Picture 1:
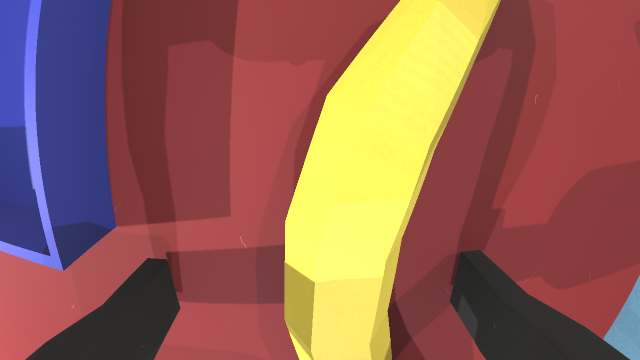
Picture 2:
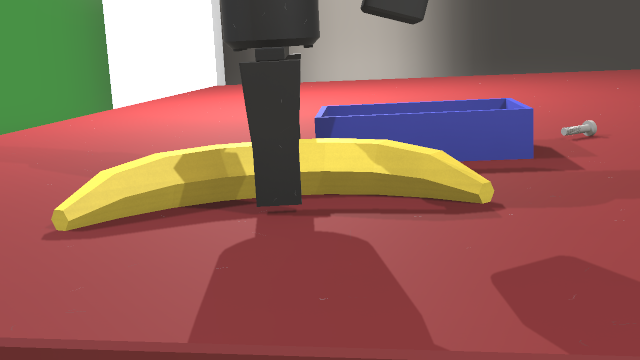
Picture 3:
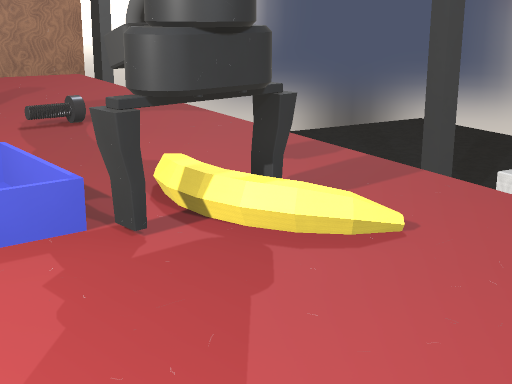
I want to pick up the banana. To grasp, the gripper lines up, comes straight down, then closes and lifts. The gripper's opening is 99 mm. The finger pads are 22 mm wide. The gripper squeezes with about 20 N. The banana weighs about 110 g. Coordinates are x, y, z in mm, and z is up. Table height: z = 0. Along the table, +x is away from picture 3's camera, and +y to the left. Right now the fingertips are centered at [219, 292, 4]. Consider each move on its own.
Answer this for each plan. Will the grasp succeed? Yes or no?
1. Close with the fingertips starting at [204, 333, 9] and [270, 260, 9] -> Yes
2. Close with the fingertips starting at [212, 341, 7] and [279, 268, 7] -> Yes
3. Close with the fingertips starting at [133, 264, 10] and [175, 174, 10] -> No
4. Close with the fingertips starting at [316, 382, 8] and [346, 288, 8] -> No
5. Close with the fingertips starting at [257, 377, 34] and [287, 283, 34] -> No
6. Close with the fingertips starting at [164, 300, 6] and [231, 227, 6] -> Yes
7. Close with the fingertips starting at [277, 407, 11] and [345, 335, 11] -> No
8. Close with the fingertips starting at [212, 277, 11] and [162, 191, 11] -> No
